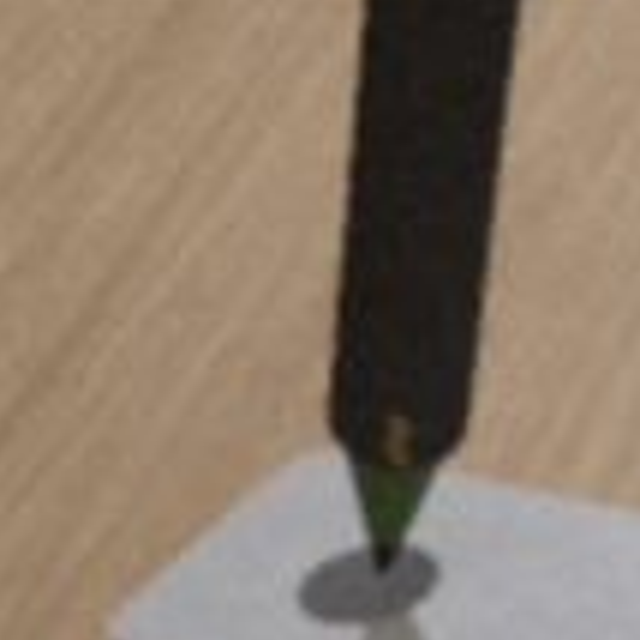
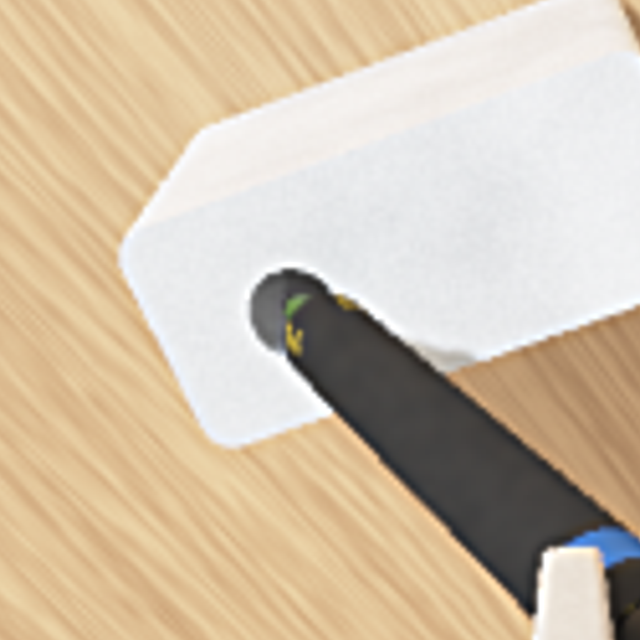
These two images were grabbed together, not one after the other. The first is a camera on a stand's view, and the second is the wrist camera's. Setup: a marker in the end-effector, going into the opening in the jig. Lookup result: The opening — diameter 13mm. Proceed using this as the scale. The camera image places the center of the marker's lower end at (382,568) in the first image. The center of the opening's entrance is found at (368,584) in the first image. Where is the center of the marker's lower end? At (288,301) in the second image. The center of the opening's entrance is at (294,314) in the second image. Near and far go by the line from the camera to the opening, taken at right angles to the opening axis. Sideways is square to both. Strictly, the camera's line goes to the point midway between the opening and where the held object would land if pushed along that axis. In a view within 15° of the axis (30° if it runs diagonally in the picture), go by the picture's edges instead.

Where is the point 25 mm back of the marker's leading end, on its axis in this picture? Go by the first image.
(402,379)
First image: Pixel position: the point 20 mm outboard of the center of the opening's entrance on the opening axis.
(328,394)
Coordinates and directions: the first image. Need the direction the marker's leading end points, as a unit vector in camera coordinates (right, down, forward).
[-0.21, 0.72, 0.67]
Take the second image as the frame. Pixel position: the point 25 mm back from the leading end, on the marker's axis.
(340,350)
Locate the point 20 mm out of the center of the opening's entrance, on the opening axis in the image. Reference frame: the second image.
(278,361)
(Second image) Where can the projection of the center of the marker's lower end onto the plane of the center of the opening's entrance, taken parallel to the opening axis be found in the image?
(288,300)
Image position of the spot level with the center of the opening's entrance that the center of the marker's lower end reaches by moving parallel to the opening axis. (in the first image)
(382,572)
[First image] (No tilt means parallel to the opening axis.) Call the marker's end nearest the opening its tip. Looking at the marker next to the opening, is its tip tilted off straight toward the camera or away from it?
Its tip is tilted off away from the camera.
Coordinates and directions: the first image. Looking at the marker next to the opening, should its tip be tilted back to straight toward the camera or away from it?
Its tip should be tilted back toward the camera.
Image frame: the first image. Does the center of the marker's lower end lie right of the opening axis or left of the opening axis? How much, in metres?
Right, 0.001 m
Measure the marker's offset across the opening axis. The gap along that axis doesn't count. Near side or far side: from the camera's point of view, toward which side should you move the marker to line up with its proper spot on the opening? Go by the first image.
Near side
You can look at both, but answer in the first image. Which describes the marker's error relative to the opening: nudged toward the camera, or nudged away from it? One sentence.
It's nudged away from the camera.
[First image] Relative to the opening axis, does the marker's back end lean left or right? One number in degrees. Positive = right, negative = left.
11
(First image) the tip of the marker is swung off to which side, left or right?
left
